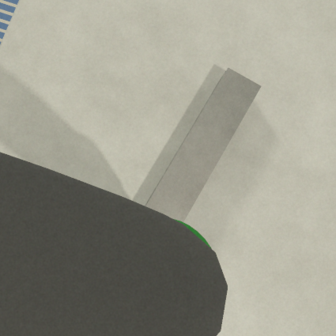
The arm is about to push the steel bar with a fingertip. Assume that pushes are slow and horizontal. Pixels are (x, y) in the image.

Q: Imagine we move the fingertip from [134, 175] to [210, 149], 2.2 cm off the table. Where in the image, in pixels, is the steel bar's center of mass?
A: [195, 158]

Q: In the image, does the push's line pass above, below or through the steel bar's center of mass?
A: Through it

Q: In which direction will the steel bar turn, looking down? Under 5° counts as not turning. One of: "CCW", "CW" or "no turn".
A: no turn
